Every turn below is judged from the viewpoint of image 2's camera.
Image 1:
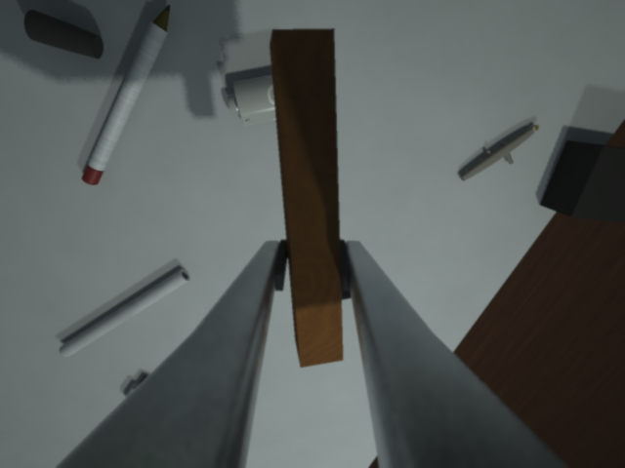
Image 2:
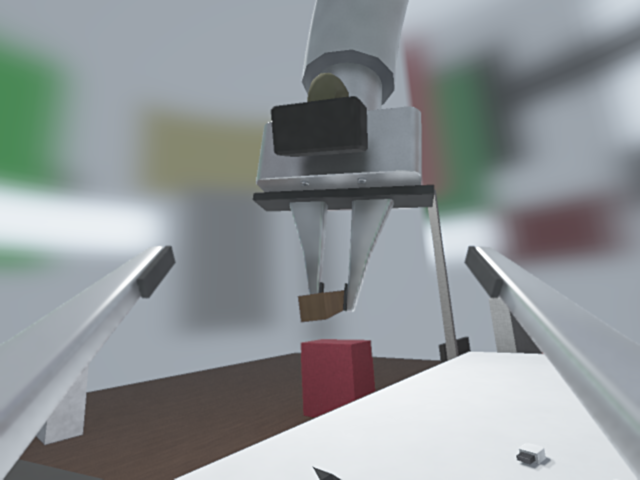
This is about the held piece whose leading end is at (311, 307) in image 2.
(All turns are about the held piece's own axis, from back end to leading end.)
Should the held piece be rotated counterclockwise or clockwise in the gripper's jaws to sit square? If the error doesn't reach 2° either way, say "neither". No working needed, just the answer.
Clockwise
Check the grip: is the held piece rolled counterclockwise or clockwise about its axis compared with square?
Counterclockwise
